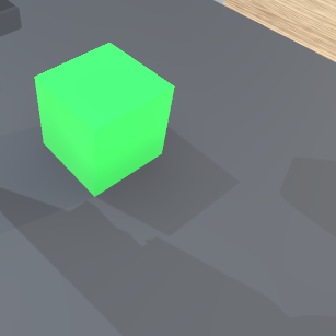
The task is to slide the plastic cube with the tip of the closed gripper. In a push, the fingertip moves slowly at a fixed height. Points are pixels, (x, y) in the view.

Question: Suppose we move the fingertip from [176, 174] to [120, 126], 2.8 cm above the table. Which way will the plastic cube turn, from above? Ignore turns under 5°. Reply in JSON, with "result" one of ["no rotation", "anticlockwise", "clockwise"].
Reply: {"result": "no rotation"}
